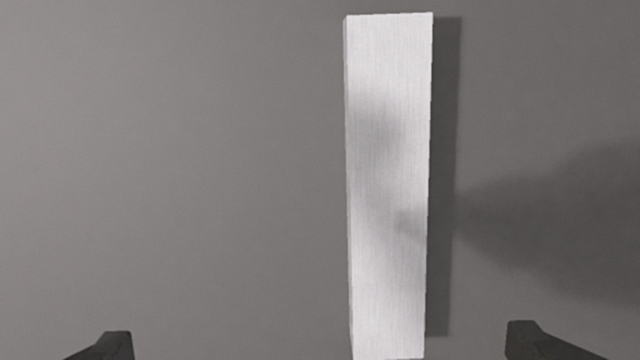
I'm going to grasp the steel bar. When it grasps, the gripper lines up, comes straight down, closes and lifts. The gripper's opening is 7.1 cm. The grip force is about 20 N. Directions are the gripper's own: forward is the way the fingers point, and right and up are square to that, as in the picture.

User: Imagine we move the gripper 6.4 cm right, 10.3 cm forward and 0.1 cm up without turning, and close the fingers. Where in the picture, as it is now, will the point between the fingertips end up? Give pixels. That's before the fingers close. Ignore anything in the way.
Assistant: (468, 186)

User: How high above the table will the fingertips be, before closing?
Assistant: 0.8 cm

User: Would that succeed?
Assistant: No
